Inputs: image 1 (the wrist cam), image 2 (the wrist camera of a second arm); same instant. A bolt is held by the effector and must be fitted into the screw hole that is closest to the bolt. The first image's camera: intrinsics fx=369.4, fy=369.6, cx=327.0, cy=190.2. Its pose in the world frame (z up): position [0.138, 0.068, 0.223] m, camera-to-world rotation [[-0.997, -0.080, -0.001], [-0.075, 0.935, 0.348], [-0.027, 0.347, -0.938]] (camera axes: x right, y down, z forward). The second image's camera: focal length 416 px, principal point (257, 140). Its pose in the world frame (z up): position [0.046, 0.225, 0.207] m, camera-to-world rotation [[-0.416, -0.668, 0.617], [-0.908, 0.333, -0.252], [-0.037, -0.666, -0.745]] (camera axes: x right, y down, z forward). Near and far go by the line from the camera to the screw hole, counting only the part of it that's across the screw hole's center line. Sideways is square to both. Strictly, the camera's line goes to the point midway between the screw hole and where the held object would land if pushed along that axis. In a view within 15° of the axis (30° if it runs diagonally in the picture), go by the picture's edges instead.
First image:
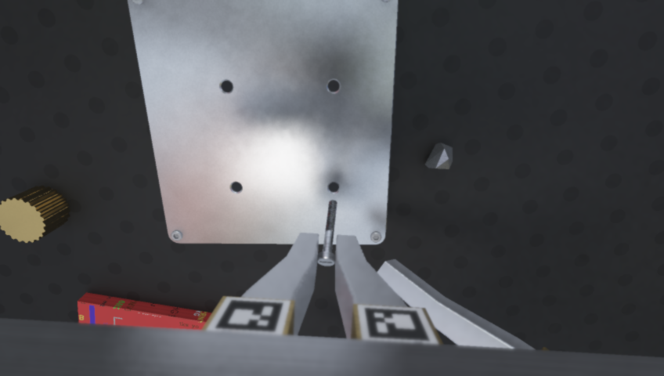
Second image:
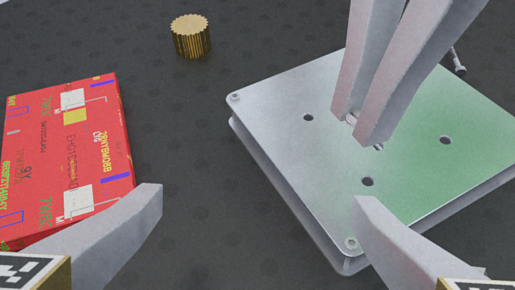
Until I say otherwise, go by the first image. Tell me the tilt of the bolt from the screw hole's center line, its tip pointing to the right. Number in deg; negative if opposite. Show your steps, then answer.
Tip at (333, 202)
30 mm back along its center line: (326, 261)
If it were straight, that would be at (332, 231)
The difference has a component of 5.4 px to the left
At about 2.54 px/mm, that's 5.4 / 2.54 = 2.1 mm
Its back end leans asin(2.1 / 30) = 4° that way, so its tip points to the right
Answer: 4
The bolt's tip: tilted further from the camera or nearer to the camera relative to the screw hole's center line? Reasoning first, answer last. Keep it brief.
If it were straight, the bolt would be seen about 22° from end-on
It's seen about 55° from end-on
Its back end leans 55 - 22 = 33° further from the camera, so its tip points nearer to the camera
Answer: nearer
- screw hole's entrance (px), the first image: (333, 187)
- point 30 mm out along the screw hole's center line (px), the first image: (332, 210)
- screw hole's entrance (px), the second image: (367, 180)
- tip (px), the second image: (379, 147)
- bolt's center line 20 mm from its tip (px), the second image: (363, 127)
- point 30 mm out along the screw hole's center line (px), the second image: (379, 138)
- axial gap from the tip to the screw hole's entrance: 23.7 mm
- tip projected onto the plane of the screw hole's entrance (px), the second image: (370, 179)
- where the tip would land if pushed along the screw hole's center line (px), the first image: (333, 184)
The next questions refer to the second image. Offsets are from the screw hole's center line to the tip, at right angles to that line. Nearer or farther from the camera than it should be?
farther
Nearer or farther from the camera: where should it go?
nearer
